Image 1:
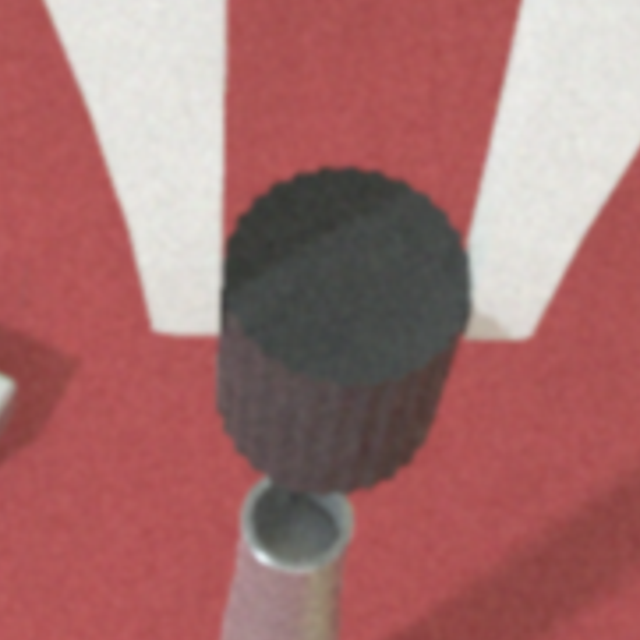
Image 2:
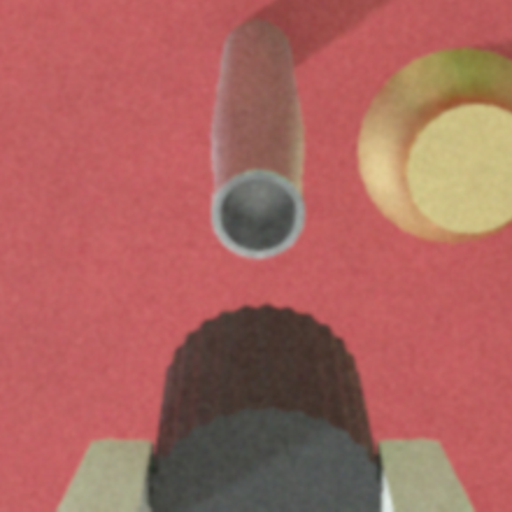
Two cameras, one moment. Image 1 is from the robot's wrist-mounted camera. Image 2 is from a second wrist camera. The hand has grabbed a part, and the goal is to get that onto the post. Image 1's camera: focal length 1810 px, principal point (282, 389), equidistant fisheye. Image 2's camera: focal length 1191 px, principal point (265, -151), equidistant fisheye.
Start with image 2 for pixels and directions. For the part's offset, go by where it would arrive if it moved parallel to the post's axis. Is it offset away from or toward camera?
Away

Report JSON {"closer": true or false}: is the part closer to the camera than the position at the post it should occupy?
{"closer": false}
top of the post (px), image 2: (258, 215)
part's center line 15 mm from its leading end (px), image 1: (340, 315)
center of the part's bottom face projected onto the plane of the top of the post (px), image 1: (300, 563)
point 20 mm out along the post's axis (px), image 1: (307, 444)
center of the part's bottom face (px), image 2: (262, 391)
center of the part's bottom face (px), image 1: (326, 393)
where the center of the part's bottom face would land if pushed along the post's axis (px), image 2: (260, 252)

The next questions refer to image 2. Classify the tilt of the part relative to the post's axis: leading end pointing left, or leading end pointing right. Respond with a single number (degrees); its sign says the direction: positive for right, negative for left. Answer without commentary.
-1

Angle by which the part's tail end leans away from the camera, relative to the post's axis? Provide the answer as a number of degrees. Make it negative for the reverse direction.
1

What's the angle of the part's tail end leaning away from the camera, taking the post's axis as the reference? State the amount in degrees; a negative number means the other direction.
1
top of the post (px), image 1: (297, 518)
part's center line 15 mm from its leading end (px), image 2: (264, 465)

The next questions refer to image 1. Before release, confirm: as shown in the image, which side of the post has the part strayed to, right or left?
Right

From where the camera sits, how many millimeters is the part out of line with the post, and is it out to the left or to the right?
1 mm, to the right
